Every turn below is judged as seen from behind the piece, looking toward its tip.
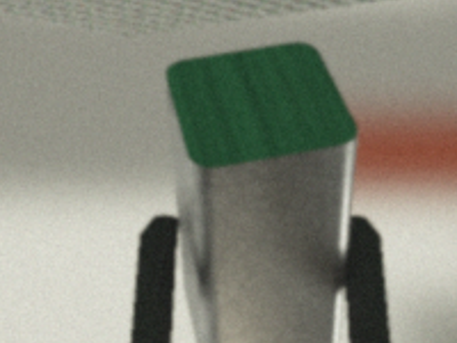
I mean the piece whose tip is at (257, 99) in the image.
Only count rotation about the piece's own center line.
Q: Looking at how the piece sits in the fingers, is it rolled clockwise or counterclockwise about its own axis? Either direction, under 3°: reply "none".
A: Clockwise
